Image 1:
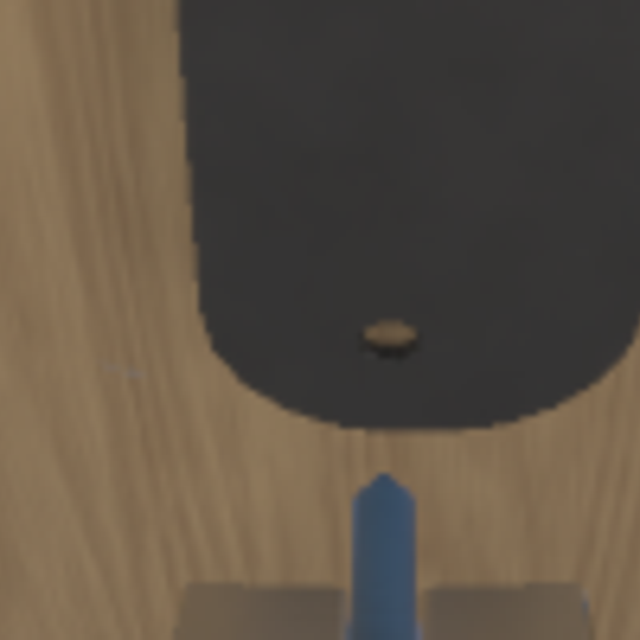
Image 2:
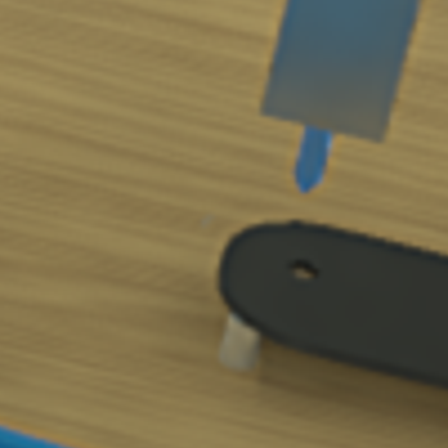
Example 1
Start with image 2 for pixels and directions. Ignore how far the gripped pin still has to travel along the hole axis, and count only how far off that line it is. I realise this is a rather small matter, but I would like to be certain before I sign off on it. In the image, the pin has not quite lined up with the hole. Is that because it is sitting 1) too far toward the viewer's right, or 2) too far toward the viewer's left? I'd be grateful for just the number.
2
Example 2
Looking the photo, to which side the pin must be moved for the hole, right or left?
Right
